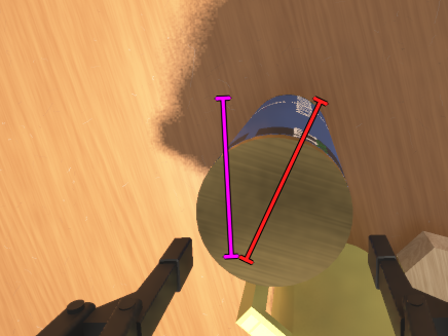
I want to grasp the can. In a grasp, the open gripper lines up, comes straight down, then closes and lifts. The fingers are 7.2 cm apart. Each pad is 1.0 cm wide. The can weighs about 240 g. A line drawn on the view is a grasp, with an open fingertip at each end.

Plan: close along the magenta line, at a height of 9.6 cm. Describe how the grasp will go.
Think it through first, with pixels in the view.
Open fingertips: (222, 98) and (231, 256)
Way in: clear.
The fingers overlap it by 3.8 cm from their tips.
They meet a corner or a slope.
That's too steep for friction to hold.
Answer: It slips out as the fingers close.
